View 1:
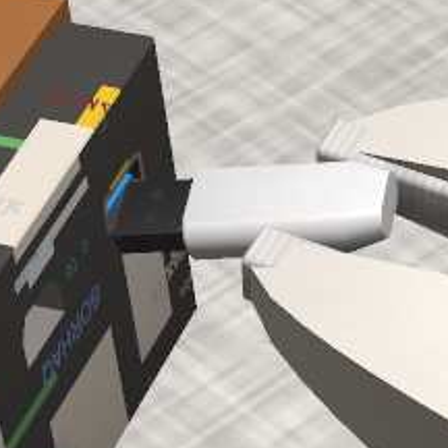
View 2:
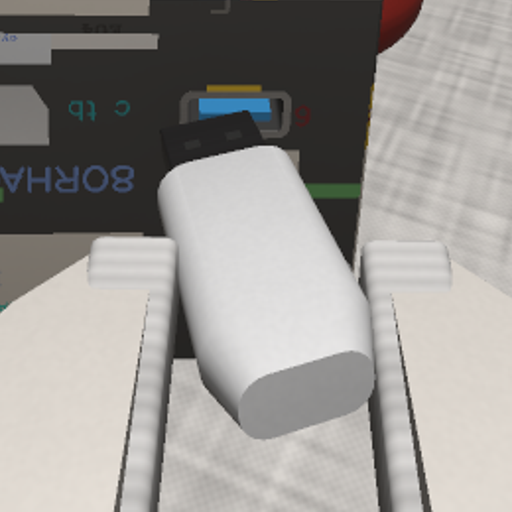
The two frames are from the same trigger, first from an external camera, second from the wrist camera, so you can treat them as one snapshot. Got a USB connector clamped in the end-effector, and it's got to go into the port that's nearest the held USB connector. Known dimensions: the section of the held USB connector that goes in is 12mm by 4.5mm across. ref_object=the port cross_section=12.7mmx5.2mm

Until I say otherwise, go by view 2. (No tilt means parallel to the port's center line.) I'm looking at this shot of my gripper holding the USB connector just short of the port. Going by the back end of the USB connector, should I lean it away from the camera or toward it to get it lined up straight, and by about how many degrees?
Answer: Away from the camera, 8°
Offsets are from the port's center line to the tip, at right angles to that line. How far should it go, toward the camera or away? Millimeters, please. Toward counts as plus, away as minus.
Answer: +1.5 mm
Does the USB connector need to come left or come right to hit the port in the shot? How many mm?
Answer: Right, 4.0 mm
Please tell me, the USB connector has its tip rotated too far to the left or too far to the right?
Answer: Too far to the left.
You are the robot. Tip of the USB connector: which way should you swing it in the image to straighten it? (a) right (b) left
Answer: a
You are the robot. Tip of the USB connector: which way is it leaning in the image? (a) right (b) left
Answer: b
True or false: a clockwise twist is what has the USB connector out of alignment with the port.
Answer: False
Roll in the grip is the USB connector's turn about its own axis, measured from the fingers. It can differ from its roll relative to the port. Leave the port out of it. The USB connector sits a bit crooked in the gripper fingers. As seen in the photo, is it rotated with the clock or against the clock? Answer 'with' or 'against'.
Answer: against
